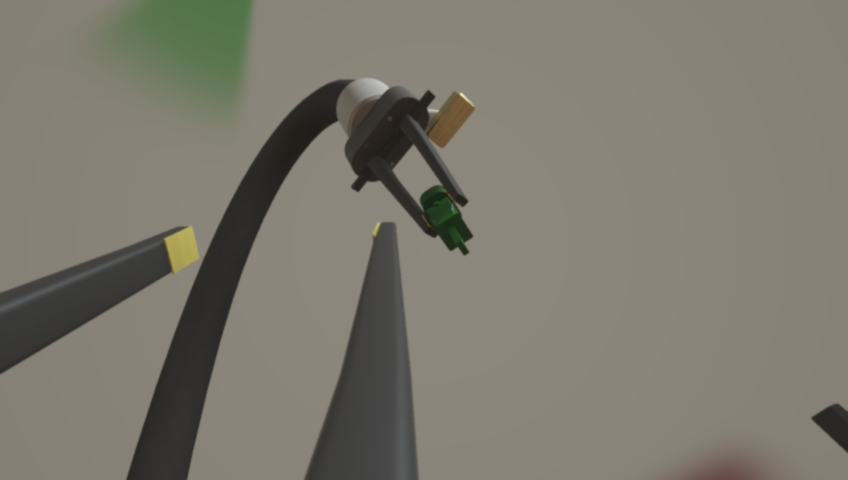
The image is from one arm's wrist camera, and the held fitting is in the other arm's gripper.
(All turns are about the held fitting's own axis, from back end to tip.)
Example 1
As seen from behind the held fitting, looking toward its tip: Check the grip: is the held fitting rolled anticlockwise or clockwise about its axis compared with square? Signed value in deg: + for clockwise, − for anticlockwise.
-17
